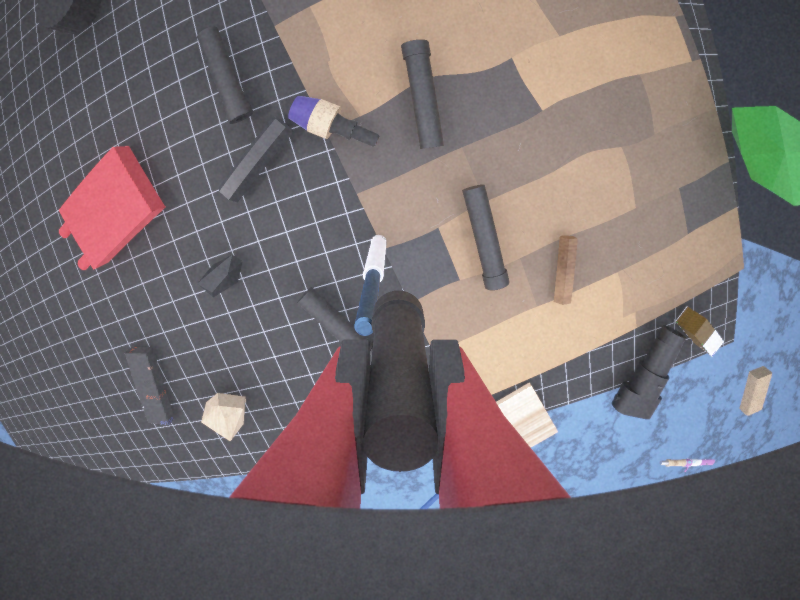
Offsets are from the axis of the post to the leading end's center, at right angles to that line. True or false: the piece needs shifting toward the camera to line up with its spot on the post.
False

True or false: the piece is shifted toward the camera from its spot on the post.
True

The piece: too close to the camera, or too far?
Too close

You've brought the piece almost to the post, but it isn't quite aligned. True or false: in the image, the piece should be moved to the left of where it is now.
True

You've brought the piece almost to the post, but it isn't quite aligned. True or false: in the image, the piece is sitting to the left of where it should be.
False
